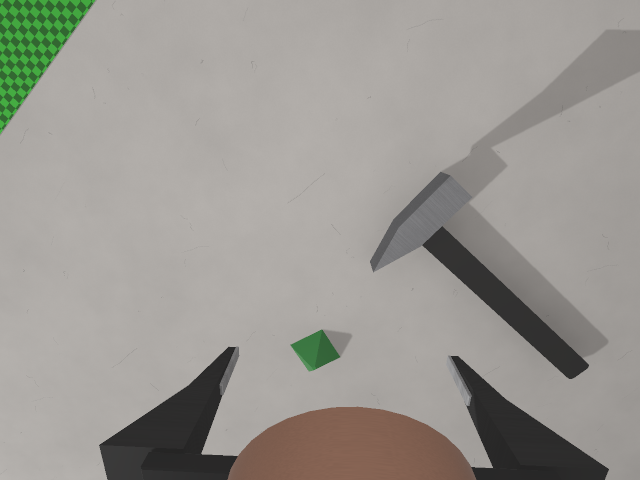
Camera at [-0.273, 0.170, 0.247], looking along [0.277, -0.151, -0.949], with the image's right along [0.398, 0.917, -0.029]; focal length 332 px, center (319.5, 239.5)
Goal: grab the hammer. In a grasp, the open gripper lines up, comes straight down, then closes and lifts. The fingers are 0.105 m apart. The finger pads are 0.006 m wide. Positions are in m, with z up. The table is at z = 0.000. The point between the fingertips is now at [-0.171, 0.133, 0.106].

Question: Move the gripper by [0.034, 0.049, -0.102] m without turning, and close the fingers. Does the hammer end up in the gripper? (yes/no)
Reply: no

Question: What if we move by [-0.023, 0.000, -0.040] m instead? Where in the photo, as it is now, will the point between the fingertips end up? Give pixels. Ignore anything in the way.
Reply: [325, 282]

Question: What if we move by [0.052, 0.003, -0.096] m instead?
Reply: [365, 328]

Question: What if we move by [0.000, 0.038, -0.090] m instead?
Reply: [385, 261]

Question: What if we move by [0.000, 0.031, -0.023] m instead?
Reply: [392, 310]

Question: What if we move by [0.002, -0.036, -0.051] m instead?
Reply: [291, 325]

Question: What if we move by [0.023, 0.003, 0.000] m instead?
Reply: [364, 387]

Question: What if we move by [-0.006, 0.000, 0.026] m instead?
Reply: [339, 383]

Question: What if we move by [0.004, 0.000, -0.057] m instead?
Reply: [341, 304]
